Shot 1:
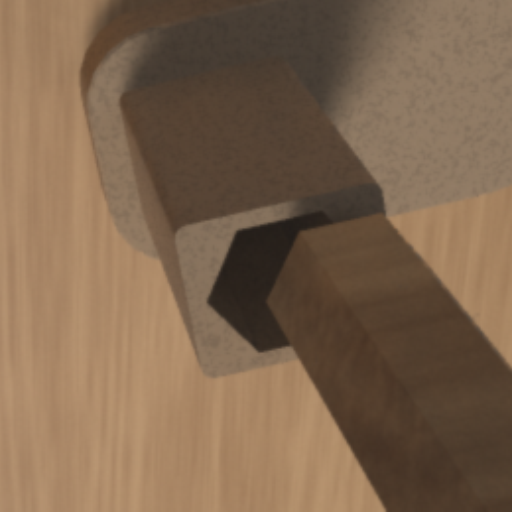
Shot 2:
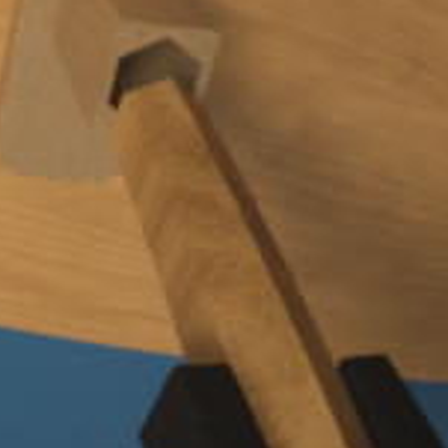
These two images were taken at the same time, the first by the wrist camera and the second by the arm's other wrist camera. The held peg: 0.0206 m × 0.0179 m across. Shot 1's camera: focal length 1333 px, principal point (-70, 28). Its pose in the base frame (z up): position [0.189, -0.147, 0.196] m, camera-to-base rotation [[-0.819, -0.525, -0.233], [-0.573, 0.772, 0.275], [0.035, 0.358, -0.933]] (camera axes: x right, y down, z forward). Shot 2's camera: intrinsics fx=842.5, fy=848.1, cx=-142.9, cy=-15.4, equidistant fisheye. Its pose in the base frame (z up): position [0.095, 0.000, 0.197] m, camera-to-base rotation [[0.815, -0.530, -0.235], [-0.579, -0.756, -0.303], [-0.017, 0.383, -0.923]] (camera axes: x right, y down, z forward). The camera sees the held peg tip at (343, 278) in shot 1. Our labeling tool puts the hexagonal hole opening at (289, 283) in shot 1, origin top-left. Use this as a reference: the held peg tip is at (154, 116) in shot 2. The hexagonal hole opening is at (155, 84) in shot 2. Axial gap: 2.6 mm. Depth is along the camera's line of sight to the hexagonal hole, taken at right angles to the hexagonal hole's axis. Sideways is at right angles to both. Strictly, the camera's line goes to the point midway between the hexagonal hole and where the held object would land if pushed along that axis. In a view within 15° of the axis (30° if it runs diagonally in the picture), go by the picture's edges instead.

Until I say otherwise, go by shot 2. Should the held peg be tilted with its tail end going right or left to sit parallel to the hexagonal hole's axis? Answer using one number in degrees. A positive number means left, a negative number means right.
-2
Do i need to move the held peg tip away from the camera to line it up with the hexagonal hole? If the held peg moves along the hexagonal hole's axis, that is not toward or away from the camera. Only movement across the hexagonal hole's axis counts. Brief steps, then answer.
Shot 2: leading end at (154, 116), hexagonal hole at (155, 84)
Shot 1: leading end at (343, 278), hexagonal hole at (289, 283)
Let g be the gap along the axis, d the offset away from shot 2's camera, and s the offset to the right in shot 2
s ≈ -3.5 mm
In shot 2 it looks 5.7 mm out along the axis: 0.57 g + 0.82 d + 0.01 s = 5.7
In shot 1 it looks 2.3 mm out along the axis: 0.58 g - 0.34 d - 0.74 s = 2.3
Solving: g = 2.6 mm, d = 5.2 mm
=> no
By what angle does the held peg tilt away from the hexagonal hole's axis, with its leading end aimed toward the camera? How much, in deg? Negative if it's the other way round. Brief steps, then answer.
If it were straight, the held peg would be seen about 37° from end-on
It's seen about 38° from end-on
Its tail end leans 38 - 37 = 1° away from the camera, so its leading end points toward the camera
=> 1
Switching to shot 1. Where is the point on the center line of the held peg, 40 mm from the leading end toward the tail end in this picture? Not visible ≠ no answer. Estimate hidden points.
(496, 499)
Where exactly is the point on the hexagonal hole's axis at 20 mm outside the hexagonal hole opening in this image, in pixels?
(340, 378)
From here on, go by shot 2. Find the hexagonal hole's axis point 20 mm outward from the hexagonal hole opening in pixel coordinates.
(185, 136)
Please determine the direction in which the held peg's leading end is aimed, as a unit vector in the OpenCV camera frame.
[0.04, -0.42, 0.91]
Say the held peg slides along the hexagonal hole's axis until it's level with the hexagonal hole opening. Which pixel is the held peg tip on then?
(151, 110)
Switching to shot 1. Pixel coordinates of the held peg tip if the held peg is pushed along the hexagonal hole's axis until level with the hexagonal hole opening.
(337, 267)
